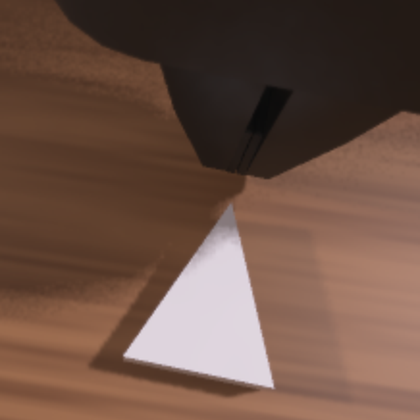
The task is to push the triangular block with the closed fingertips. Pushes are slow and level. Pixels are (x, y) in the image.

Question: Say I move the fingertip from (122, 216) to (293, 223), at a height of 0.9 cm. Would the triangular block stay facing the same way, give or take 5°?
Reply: No
